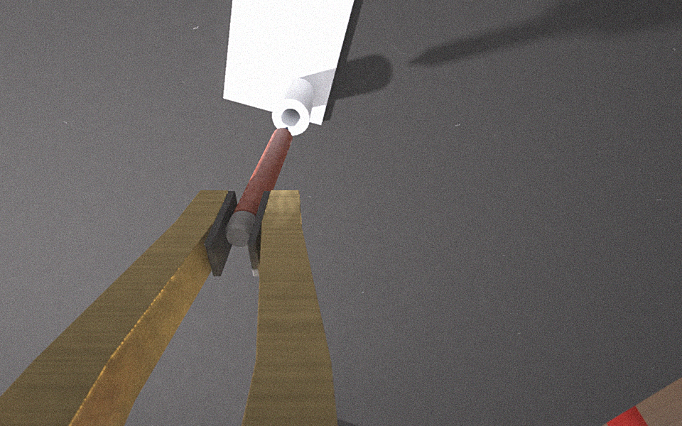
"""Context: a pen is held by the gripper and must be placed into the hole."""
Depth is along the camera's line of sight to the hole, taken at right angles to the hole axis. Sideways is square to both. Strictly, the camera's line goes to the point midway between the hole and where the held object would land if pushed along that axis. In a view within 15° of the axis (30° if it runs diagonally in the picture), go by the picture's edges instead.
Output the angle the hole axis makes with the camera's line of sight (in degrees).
22
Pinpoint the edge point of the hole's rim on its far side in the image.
(288, 126)
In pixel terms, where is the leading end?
(286, 127)
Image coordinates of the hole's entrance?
(291, 117)
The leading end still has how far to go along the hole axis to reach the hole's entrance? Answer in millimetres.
15.9 mm
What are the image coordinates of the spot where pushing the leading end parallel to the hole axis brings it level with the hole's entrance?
(290, 116)
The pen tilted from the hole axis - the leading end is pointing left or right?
Right
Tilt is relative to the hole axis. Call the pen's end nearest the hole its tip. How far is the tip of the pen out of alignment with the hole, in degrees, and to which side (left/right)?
2 degrees, right
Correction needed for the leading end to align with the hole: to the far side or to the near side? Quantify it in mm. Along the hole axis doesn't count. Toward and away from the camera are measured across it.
0.8 mm to the far side
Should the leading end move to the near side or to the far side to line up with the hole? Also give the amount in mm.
0.8 mm to the far side
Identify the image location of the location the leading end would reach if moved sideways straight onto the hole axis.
(287, 129)
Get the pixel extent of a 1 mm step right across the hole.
1.9
